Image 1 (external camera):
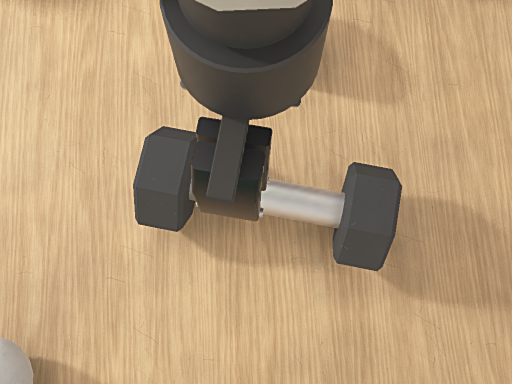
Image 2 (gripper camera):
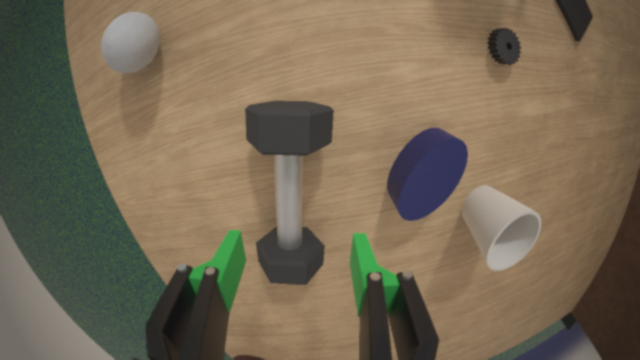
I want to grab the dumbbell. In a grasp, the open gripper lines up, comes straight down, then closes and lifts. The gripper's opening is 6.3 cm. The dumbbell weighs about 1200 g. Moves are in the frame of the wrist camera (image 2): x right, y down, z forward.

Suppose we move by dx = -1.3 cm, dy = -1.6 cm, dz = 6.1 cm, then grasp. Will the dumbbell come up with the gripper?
No.

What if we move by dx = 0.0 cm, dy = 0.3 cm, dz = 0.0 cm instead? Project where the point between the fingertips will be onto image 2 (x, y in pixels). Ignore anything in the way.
(296, 253)

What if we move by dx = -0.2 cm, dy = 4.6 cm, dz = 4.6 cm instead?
(300, 287)

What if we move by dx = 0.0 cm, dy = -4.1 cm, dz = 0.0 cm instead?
(296, 177)

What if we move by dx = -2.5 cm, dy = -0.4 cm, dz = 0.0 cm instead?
(253, 241)
